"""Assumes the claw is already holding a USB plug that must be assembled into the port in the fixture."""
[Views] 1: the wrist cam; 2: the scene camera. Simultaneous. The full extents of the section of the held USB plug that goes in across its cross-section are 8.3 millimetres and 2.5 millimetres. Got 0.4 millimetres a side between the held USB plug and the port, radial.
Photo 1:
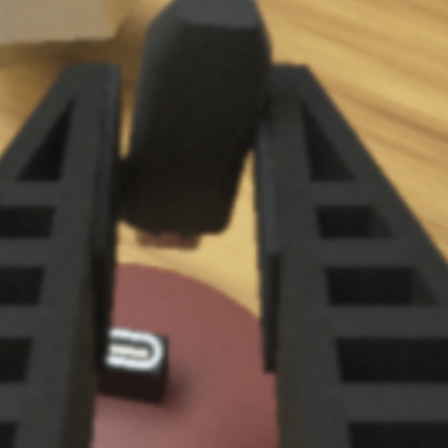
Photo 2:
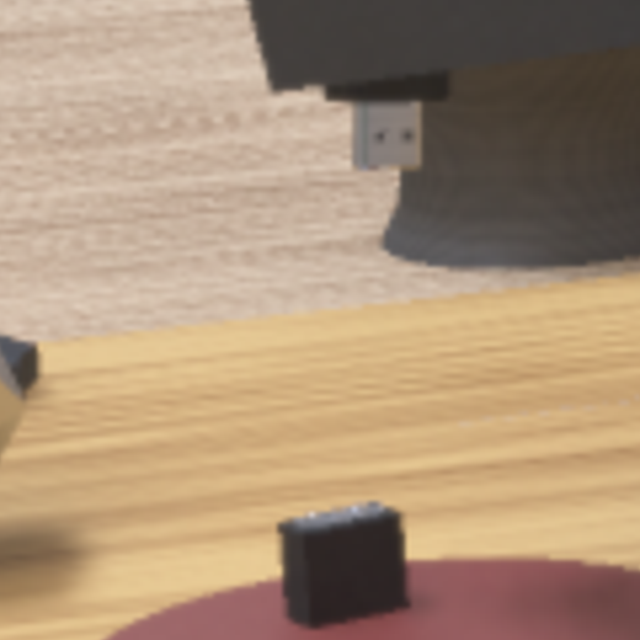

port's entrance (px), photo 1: (124, 348)
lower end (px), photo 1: (167, 241)
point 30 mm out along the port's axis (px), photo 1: (113, 241)
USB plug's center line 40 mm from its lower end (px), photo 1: (213, 24)
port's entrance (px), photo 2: (340, 515)
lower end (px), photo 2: (386, 168)
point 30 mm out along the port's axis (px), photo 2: (317, 233)
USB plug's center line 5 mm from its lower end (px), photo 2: (387, 119)
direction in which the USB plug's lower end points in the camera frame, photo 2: [-0.01, 1.00, 0.06]
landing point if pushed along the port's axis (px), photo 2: (412, 505)
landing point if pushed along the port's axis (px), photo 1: (173, 370)

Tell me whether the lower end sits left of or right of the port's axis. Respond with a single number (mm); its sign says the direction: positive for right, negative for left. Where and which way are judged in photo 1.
+6.7

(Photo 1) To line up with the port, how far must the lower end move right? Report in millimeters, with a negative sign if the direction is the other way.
-6.7

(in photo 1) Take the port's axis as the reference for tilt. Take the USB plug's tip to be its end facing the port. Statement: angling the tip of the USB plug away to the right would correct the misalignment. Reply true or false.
true

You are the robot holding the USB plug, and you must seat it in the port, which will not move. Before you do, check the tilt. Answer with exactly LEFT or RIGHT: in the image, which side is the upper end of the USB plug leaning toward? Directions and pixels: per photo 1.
RIGHT

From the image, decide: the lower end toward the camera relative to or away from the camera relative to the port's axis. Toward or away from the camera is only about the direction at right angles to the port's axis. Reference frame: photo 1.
toward

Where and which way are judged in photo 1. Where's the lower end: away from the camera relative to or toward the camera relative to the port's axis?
toward

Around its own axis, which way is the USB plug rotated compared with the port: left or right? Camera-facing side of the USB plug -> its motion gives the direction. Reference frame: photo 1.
right

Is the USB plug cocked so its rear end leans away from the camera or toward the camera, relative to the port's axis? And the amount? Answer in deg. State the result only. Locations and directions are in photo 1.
away, 3°

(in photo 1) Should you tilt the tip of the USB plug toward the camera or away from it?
away

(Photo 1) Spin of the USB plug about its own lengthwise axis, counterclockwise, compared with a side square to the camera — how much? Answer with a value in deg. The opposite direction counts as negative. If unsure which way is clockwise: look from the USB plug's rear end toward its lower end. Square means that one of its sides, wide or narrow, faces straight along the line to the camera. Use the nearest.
+10

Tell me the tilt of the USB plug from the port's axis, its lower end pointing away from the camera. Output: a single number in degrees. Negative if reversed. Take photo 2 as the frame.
-7
